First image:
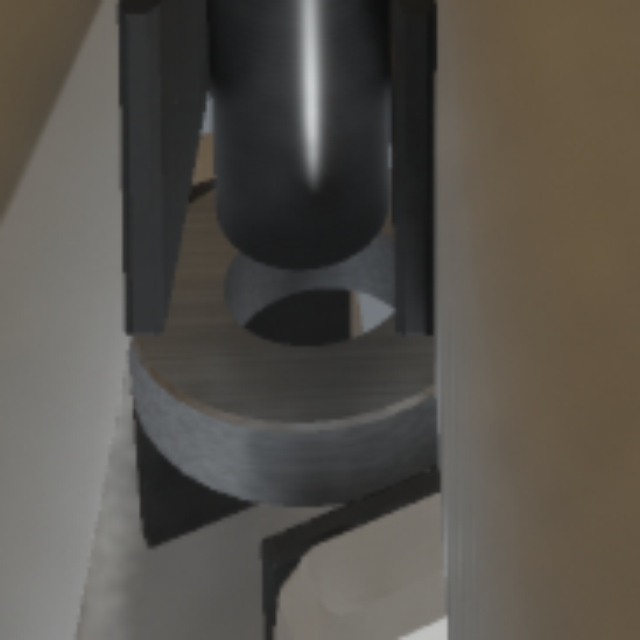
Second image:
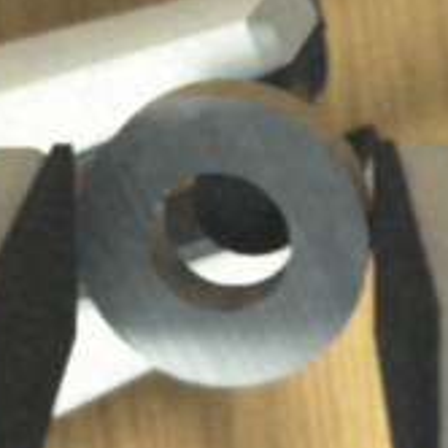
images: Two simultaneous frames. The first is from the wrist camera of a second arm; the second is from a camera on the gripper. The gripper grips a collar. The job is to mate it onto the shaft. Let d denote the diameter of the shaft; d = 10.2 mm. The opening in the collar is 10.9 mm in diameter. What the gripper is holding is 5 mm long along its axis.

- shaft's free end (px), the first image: [302, 200]
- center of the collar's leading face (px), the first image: [315, 278]
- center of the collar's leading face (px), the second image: [231, 217]
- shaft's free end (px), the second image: [254, 197]
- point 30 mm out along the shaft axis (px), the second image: [248, 371]
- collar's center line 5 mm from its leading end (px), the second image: [219, 241]
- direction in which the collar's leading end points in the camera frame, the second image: [0.14, -0.12, 0.98]
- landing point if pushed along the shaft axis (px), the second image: [232, 197]
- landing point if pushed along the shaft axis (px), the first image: [314, 221]
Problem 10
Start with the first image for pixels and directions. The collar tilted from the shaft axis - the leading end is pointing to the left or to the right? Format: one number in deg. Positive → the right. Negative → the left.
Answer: -3
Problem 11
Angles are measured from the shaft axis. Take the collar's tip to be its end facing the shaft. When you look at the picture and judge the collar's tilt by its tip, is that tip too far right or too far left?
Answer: The tip is too far left.
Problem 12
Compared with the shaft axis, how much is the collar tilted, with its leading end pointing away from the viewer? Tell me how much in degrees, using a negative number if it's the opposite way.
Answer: 8
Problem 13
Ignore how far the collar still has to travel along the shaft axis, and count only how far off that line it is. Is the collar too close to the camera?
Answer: Yes.
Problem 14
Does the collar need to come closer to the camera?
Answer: No.
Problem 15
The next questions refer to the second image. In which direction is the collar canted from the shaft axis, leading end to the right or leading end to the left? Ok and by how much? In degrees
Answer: 9° right
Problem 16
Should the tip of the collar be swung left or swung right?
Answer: It should be swung left.
